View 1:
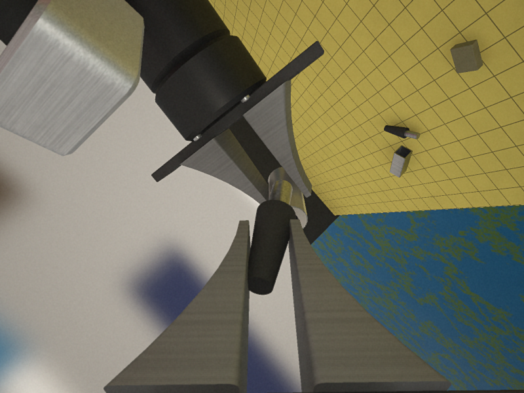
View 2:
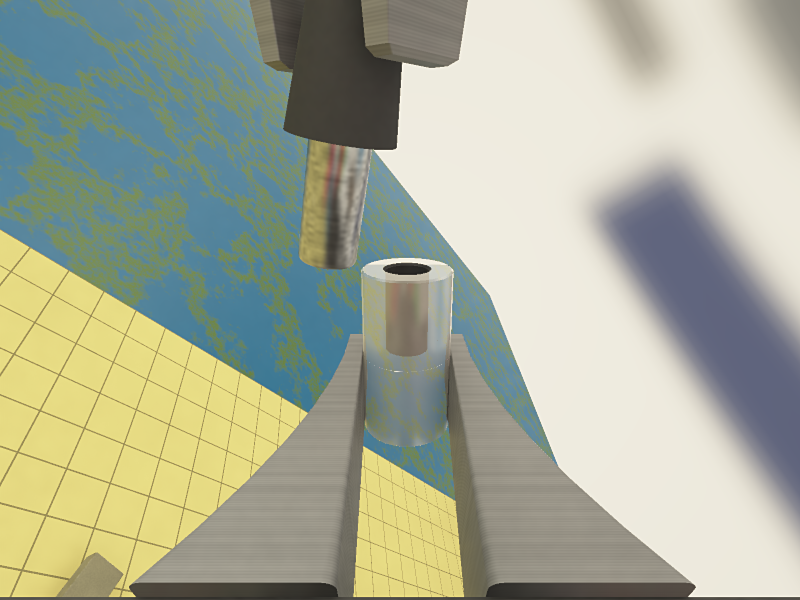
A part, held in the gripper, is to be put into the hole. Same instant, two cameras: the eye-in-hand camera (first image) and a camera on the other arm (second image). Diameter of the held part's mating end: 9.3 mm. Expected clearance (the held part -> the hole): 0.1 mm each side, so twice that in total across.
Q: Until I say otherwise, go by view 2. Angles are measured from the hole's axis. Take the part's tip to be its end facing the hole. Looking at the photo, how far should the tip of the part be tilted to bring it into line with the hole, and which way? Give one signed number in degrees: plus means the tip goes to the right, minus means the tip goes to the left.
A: 9.5°
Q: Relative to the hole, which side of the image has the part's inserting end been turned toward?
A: Left
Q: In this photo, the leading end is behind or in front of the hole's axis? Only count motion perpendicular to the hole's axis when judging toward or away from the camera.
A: In front
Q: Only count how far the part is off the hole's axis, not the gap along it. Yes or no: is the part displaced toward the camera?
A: Yes
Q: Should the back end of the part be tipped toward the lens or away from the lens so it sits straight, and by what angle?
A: Away from the lens, 6.8°
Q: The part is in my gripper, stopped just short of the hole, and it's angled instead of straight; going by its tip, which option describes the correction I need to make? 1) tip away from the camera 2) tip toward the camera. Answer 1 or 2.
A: 2
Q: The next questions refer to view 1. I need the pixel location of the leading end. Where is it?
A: (282, 187)
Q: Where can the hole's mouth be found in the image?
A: (288, 221)
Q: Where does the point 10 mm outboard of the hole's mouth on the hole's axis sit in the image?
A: (290, 234)
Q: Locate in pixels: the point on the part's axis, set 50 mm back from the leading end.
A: (260, 278)
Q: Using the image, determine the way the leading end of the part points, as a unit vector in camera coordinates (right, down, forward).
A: [0.20, -0.61, 0.77]
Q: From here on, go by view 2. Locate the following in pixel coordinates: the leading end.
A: (327, 258)
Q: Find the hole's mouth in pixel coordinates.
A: (407, 268)
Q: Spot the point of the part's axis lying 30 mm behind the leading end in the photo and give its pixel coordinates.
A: (351, 52)
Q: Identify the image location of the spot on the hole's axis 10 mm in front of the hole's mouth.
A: (407, 222)
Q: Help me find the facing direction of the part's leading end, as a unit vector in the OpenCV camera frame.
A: [-0.17, 0.90, 0.41]
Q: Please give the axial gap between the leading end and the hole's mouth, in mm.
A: 8 mm
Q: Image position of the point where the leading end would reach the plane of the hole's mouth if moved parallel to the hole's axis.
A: (329, 307)
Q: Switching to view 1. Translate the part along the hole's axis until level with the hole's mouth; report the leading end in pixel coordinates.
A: (281, 177)
